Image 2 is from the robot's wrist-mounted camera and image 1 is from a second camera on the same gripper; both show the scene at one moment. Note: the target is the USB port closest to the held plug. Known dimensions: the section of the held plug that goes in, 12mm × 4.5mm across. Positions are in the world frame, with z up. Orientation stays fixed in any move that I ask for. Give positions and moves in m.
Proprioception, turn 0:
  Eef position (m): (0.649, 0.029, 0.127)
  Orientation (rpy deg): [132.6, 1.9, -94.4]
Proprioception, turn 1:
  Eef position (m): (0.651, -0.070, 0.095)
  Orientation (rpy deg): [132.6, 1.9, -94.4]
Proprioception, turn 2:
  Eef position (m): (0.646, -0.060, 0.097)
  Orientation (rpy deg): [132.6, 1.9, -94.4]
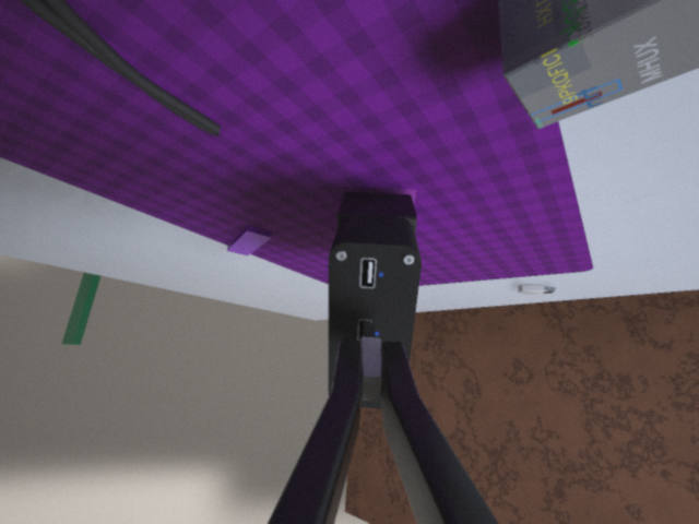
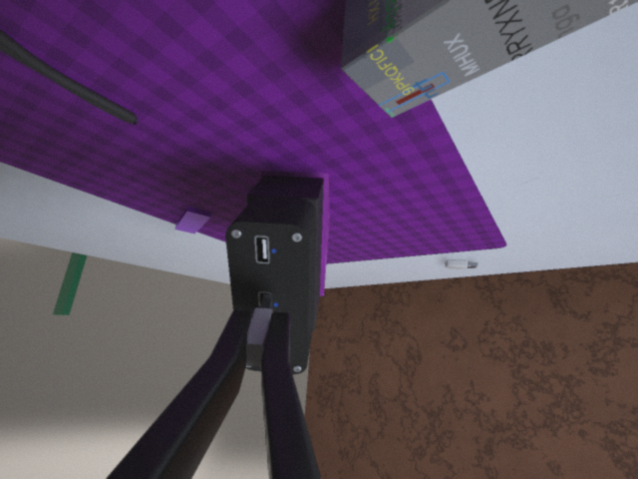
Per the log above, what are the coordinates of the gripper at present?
(0.646, -0.060, 0.097)
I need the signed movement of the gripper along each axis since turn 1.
(-0.005, 0.010, 0.002)
